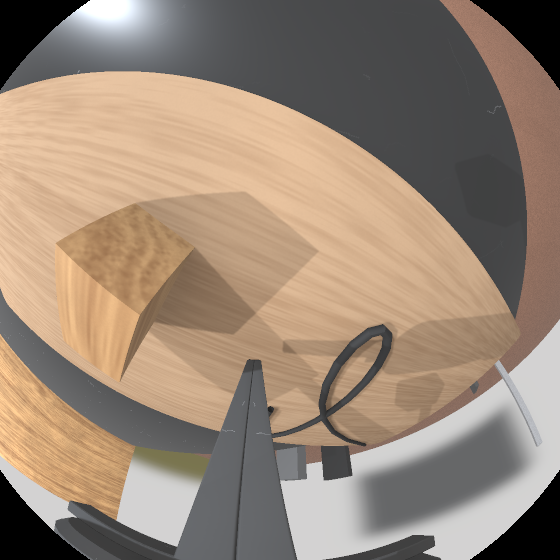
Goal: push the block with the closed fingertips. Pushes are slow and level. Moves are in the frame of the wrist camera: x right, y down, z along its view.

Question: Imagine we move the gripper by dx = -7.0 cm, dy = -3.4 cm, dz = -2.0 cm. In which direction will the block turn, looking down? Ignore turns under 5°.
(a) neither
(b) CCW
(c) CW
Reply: c

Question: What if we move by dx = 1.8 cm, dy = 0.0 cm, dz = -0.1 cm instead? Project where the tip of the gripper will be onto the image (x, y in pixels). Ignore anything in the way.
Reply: (289, 365)

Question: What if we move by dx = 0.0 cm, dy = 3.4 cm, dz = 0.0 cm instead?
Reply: (257, 416)

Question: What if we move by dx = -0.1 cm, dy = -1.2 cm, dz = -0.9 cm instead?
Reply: (250, 348)
